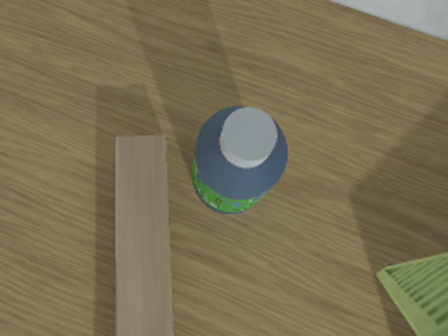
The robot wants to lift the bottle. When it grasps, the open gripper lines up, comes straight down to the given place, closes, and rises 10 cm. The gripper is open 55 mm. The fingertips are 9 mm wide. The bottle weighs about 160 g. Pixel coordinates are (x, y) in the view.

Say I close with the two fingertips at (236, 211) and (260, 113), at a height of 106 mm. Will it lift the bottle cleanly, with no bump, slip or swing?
Yes.
